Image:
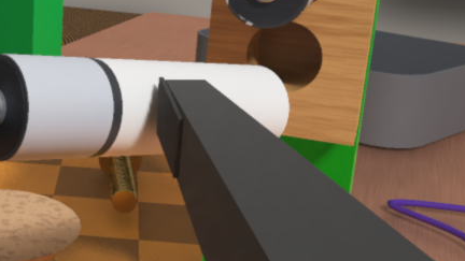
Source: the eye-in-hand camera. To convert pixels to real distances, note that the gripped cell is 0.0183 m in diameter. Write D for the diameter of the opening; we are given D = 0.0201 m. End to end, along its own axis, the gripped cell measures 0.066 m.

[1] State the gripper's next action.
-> Swing the gripped cell's rear end 31 degrees right and 8 degrees down in the image, pivoting on its tip. Shift the gripped cell 0.9 mm left and 1.9 mm up in the image. Then guide it straight in.
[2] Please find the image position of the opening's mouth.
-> [283, 56]
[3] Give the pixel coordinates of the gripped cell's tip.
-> [254, 107]
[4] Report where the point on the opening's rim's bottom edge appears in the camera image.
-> [280, 92]
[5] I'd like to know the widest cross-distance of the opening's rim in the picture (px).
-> 76 px
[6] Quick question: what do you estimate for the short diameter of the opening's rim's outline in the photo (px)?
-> 71 px
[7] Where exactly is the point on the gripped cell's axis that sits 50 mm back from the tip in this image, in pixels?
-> [69, 107]
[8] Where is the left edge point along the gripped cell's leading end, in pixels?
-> [222, 101]
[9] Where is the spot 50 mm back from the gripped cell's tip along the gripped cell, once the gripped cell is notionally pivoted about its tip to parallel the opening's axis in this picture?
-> [199, 183]
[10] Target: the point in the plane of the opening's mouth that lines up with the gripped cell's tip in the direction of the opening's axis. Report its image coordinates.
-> [286, 64]
